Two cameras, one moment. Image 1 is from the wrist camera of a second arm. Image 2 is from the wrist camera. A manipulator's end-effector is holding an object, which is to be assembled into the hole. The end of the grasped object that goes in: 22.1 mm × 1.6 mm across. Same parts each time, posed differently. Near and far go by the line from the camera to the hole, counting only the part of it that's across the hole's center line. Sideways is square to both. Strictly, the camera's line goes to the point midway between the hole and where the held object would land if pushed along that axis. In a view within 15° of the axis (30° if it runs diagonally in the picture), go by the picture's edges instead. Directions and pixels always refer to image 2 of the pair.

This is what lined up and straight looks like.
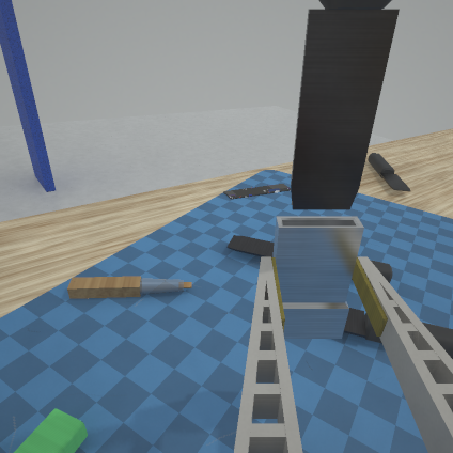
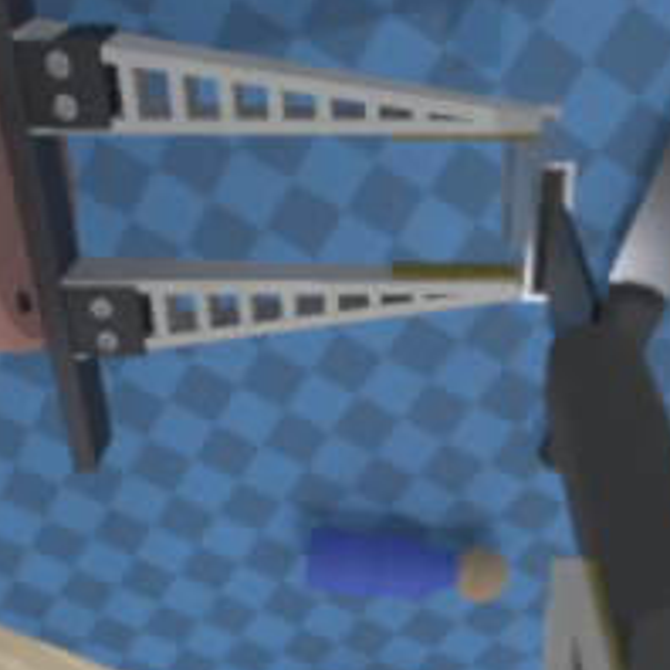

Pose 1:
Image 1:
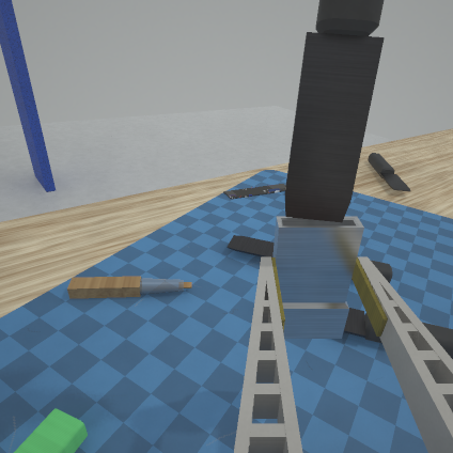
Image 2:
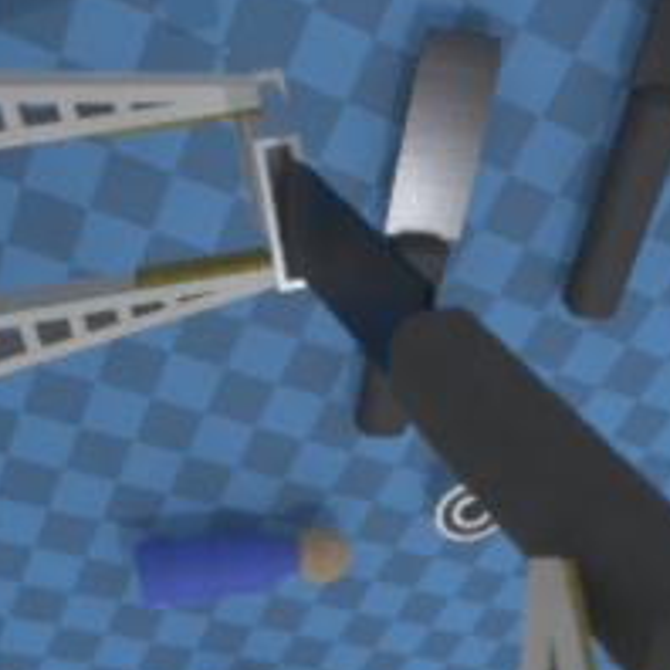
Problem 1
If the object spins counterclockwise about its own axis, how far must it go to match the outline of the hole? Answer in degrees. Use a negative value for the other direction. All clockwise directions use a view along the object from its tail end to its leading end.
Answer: 6

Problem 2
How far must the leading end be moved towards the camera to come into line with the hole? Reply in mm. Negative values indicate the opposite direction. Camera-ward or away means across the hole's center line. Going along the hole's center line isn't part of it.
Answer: -2
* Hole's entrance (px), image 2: (289, 215)
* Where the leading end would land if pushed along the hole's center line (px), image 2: (288, 205)
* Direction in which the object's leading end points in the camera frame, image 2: [-0.44, -0.61, 0.66]

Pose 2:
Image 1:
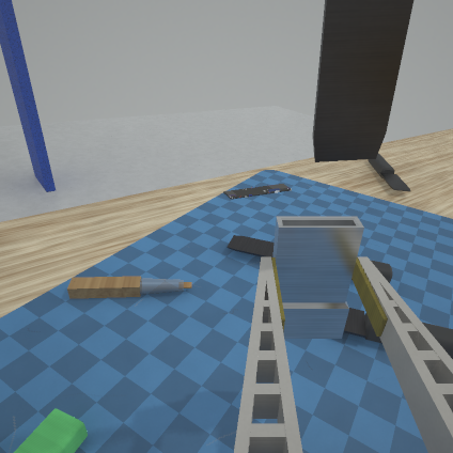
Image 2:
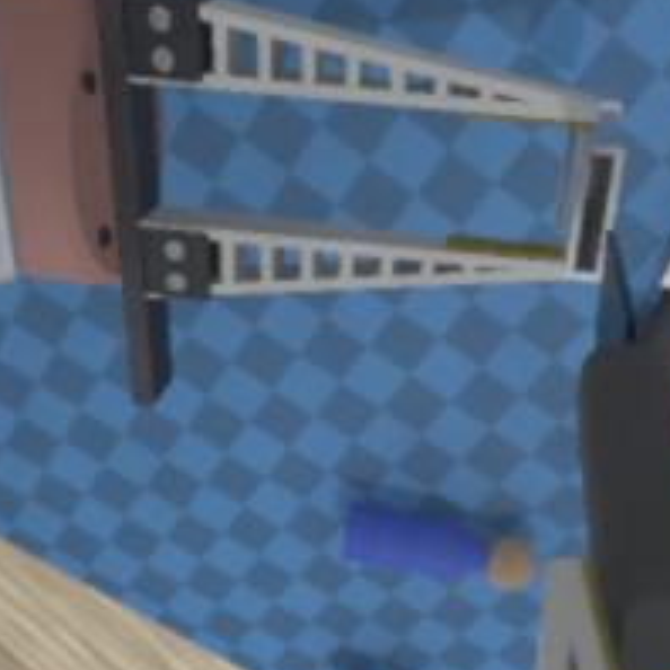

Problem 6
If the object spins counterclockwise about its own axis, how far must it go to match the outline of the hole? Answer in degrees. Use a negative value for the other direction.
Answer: -3

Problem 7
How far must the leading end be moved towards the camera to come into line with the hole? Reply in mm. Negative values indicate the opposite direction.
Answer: 6
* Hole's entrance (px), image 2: (594, 216)
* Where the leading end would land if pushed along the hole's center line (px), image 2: (598, 242)
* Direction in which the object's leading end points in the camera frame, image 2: [0.10, -0.54, 0.83]
